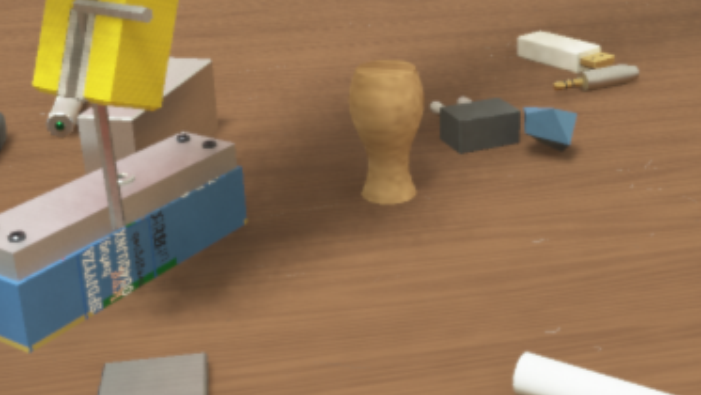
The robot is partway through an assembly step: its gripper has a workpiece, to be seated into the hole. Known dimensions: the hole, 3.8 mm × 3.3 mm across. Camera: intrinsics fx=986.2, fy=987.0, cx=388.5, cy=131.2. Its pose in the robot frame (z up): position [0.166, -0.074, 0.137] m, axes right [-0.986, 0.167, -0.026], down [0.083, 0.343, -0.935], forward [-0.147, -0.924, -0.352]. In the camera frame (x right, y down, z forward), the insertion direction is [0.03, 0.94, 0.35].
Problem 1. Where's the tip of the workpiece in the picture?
(118, 226)
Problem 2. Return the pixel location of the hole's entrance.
(119, 176)
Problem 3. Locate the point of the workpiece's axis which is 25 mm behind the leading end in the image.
(103, 129)
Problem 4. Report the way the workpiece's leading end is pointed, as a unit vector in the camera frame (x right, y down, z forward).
[0.04, 0.93, 0.38]
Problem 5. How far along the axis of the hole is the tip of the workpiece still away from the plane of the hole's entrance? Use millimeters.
4.0 mm
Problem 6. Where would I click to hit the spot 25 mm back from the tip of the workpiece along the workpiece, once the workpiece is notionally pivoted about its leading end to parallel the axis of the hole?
(105, 128)
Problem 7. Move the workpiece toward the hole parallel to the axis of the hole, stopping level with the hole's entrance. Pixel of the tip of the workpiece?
(120, 241)
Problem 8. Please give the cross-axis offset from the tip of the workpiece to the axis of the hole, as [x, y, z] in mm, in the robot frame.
[3.7, -41.7, 0.0]
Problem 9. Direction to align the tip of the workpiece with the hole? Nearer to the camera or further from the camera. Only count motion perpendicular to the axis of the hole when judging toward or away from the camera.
Further
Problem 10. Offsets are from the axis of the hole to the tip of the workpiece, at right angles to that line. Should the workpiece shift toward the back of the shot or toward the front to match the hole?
Toward the back
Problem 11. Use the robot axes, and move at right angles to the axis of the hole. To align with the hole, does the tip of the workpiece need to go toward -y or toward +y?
-y
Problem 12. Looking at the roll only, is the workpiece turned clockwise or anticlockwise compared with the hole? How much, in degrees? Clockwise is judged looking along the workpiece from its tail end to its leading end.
Unclear from this view: probably between 38.0° clockwise and 22.0° anticlockwise. A closer look or another angle would help.
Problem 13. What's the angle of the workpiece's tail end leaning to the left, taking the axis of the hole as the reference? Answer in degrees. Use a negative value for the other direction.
1.1
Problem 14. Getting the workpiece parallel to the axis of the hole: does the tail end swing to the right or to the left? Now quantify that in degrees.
Right, 1.1°
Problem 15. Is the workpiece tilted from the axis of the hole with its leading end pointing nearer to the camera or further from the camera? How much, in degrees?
Further, 1.2°
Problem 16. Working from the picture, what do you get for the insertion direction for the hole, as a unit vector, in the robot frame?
[0.00, 0.00, -1.00]
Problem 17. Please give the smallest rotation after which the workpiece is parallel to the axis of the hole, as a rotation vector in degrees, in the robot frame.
[1, -1, 0]
